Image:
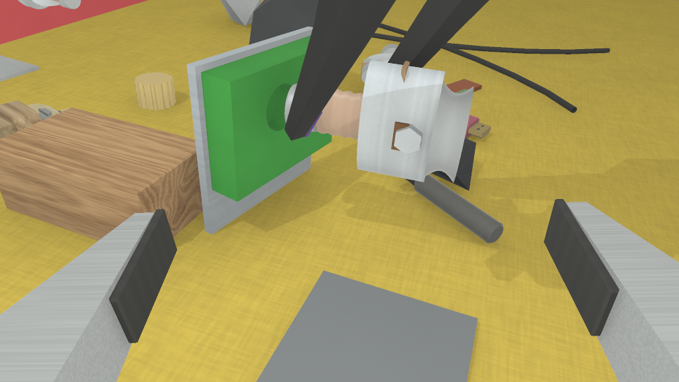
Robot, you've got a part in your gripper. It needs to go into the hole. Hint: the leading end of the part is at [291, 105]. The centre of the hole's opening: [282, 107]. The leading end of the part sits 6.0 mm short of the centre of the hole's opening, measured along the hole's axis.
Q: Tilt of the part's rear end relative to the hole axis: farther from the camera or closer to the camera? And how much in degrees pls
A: 16° farther
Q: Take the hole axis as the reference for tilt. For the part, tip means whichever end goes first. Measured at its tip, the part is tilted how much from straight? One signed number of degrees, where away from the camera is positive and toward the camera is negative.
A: -16°
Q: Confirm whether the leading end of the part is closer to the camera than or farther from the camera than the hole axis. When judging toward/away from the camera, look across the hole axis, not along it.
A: closer
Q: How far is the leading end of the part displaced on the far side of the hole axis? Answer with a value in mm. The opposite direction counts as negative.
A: -3
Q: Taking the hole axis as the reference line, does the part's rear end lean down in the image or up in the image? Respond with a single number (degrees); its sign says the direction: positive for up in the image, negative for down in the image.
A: 8
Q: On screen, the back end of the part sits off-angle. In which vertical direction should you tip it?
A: Down
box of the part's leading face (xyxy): [284, 84, 298, 125]
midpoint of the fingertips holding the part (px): [332, 123]
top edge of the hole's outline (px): [289, 84]
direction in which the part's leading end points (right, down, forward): [-0.96, -0.20, 0.18]
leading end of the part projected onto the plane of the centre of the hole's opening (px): [280, 101]
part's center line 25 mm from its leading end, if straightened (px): [345, 123]
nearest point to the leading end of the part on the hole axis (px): [293, 111]
